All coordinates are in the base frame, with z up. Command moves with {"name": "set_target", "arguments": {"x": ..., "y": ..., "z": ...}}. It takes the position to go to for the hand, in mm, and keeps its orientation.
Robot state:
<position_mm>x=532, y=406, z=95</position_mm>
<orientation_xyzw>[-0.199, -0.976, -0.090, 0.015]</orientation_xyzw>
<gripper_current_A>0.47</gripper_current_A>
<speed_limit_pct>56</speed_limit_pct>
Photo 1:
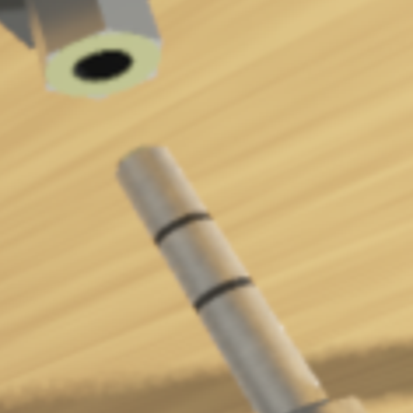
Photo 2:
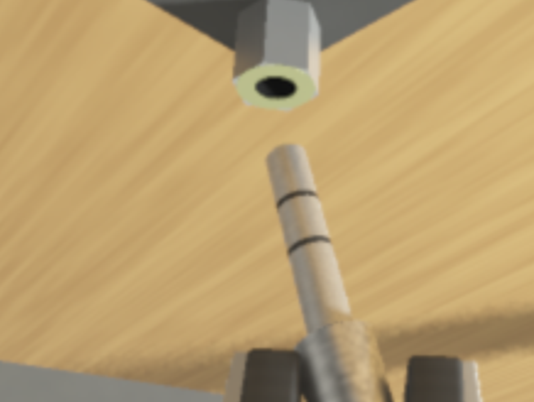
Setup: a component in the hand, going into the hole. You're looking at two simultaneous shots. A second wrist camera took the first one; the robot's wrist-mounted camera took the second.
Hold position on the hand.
{"name": "set_target", "arguments": {"x": 532, "y": 406, "z": 95}}
